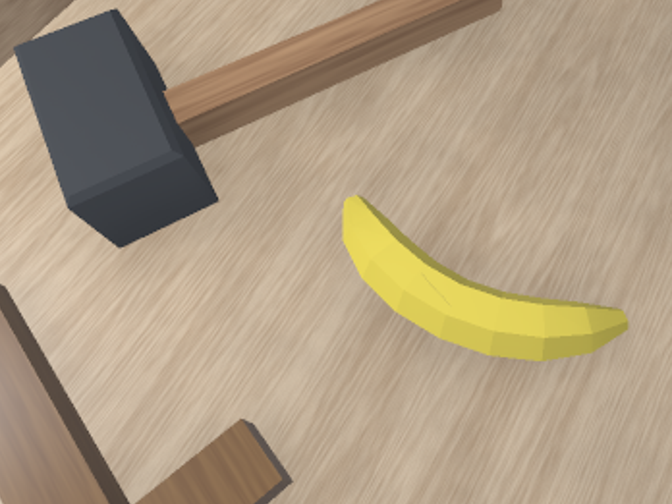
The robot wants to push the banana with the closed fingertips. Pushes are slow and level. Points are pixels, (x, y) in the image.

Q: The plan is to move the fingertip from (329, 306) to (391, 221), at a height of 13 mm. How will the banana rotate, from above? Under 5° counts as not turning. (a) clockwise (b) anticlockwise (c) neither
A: a
